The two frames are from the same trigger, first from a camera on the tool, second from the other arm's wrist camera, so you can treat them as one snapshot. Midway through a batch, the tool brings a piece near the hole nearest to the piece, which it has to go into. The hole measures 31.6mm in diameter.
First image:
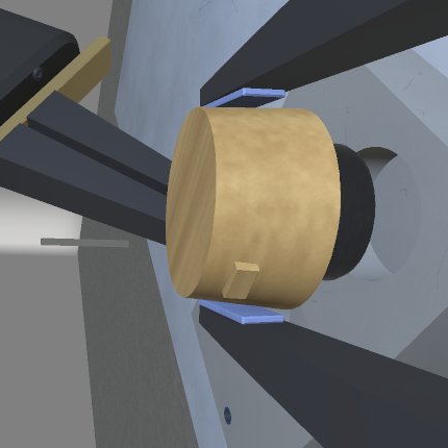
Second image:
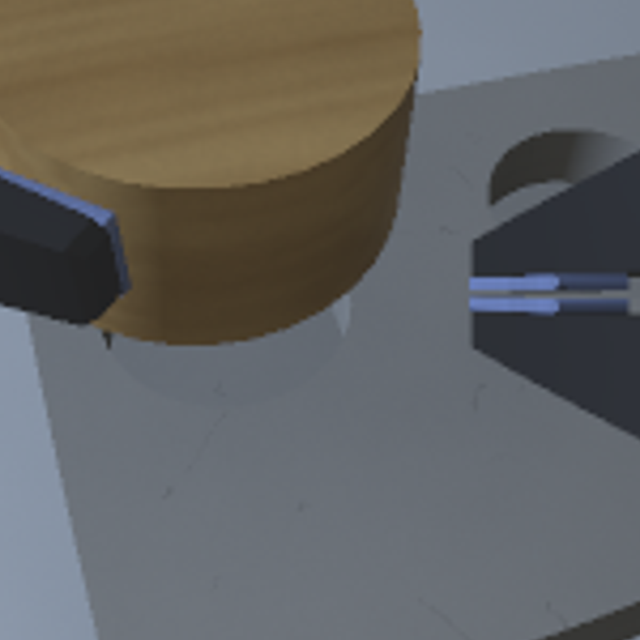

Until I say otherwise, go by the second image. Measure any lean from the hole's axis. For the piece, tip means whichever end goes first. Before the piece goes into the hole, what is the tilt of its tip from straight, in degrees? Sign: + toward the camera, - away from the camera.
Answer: -4°
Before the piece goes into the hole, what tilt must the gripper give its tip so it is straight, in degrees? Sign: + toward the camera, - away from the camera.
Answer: +4°
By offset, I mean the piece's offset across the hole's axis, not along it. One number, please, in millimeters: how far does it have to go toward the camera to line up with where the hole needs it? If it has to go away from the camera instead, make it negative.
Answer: +2 mm
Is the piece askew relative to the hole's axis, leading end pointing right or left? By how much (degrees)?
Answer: 3 degrees left
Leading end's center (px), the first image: [334, 212]
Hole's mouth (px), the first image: [367, 213]
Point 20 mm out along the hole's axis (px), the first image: [287, 211]
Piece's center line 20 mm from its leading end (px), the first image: [247, 206]
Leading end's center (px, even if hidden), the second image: [194, 230]
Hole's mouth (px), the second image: [224, 298]
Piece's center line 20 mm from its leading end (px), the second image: [194, 114]
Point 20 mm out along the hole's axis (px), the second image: [218, 189]
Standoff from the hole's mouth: 11 mm
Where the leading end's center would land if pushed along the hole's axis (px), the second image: [199, 287]
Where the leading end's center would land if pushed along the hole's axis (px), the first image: [378, 213]
